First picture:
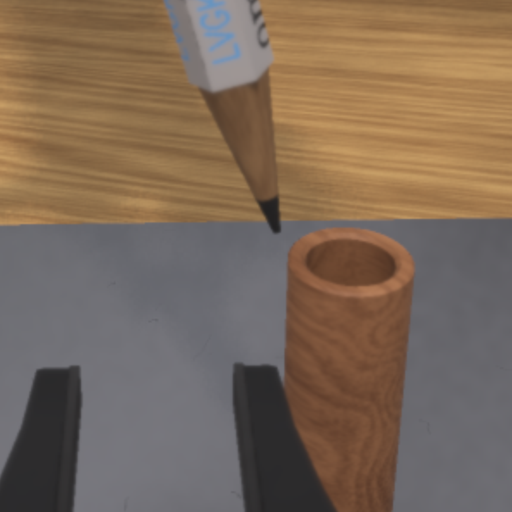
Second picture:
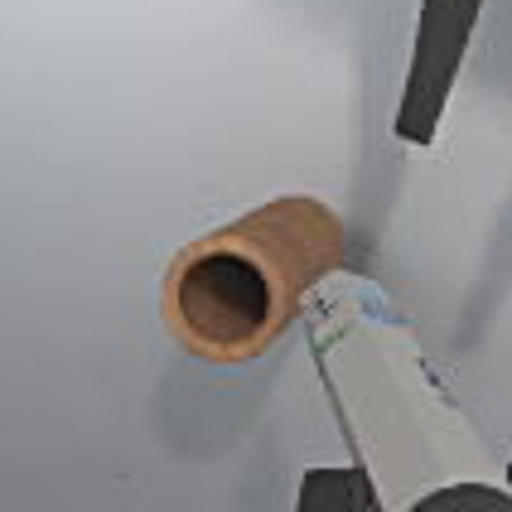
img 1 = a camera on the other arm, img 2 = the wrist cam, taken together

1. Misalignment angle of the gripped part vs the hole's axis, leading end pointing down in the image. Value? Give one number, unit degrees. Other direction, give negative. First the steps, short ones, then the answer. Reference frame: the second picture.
Leading end at [320, 268]
50 mm back along its center line: [374, 376]
If it were straight, that would be at [250, 336]
The difference has a component of 40.2 px down in the image
At about 9.89 px/mm, that's 40.2 / 9.89 = 4.1 mm
Its tail end leans asin(4.1 / 50) = 5° that way, so its leading end points up in the image
Answer: -5
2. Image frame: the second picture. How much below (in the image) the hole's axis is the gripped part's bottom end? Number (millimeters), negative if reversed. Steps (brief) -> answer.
Leading end at [320, 268], hole at [222, 300]
Gap along the axis ≈ 12.1 mm
Pushed straight in, it lands at [332, 256]
Its miss has a component of 46.0 px up in the image
Scale that way ≈ 7.03 px/mm
Offset = 46.0 / 7.03 = 6.5 mm
Answer: -6.5
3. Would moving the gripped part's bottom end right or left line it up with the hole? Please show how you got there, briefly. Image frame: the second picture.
Leading end at [320, 268], hole at [222, 300]
Gap along the axis ≈ 12.1 mm
Pushed straight in, it lands at [332, 256]
Its miss has a component of 110.3 px right
Scale that way ≈ 7.01 px/mm
Offset = 110.3 / 7.01 = 15.7 mm
Answer: Left
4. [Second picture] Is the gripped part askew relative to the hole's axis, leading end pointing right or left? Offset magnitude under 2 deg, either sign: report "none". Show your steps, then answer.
Leading end at [320, 268]
50 mm back along its center line: [374, 376]
If it were straight, that would be at [250, 336]
The difference has a component of 120.8 px right
At about 10.03 px/mm, that's 120.8 / 10.03 = 12.0 mm
Its tail end leans asin(12.0 / 50) = 14° that way, so its leading end points left
Answer: Left
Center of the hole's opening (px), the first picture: [350, 258]
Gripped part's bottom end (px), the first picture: [276, 231]
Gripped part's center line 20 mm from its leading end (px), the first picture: [239, 99]
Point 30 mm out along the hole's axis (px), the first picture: [362, 70]
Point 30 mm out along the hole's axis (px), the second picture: [173, 338]
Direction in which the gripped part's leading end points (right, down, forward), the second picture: [-0.17, -0.10, 0.98]
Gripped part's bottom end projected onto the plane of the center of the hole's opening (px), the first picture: [275, 307]
